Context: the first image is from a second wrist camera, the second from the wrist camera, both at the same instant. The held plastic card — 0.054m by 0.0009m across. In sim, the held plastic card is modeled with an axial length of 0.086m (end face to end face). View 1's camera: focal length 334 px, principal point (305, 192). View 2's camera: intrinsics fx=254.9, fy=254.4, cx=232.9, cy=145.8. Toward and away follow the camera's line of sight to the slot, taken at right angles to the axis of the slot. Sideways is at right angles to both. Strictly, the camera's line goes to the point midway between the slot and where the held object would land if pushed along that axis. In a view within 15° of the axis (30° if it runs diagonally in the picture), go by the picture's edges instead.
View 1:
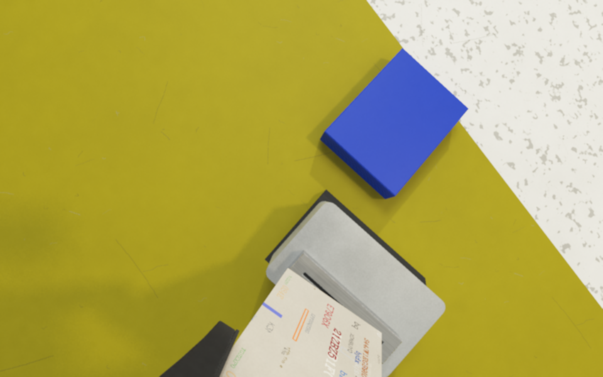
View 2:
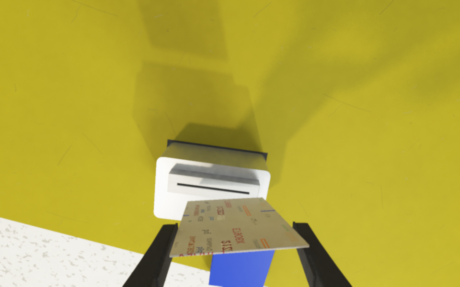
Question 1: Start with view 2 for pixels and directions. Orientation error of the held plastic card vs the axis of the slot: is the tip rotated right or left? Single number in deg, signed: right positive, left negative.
-3.9
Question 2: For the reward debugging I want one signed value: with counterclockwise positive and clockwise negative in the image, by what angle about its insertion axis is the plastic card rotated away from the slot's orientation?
9.0°
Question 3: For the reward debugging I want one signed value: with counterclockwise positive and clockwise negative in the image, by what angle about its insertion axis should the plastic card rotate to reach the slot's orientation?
-9.0°
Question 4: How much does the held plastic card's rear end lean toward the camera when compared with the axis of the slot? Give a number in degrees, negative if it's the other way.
16.9
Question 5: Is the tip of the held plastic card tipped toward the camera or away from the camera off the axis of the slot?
away
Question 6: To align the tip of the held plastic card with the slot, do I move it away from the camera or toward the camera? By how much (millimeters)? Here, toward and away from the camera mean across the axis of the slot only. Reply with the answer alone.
toward, 1.9 mm
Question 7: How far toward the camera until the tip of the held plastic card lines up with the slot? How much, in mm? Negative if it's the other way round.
1.9
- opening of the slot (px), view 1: (343, 308)
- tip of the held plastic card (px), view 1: (333, 300)
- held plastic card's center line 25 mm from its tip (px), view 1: (325, 329)
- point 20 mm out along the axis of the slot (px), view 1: (349, 323)
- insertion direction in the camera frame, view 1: [-0.02, 0.01, 1.00]
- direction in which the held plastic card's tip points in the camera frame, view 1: [0.22, -0.17, 0.96]
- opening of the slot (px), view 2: (213, 188)
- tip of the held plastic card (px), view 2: (225, 199)
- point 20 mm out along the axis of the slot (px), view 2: (211, 202)
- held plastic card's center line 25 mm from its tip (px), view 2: (228, 208)
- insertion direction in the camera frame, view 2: [0.00, -0.30, 0.95]
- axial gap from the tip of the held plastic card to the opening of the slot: 10.8 mm
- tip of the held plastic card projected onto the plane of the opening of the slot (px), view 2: (226, 192)
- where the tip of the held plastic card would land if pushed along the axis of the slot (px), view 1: (331, 293)
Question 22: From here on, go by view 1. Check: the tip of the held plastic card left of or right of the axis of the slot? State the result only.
left
